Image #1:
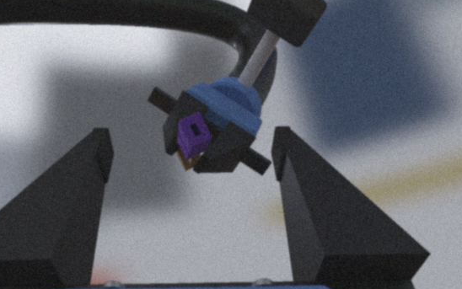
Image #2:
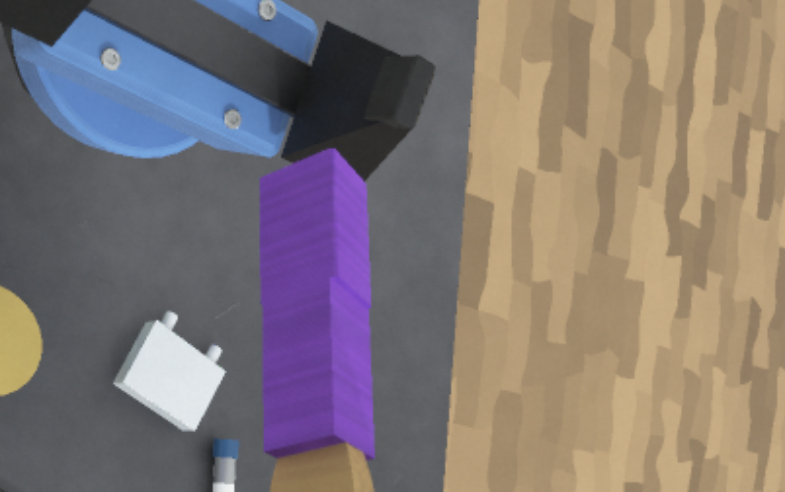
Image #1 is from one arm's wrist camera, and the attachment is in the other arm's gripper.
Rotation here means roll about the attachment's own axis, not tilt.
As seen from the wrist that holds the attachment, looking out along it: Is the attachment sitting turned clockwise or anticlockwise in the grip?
Anticlockwise
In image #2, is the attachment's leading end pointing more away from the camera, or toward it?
Away
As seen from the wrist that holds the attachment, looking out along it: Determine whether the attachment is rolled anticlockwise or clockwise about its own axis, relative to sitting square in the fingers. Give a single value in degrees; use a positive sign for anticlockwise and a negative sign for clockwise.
+30
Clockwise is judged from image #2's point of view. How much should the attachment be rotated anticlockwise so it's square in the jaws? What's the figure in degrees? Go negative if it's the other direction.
-30
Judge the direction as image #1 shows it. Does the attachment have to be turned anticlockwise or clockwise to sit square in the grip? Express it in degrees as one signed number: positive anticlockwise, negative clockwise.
+30
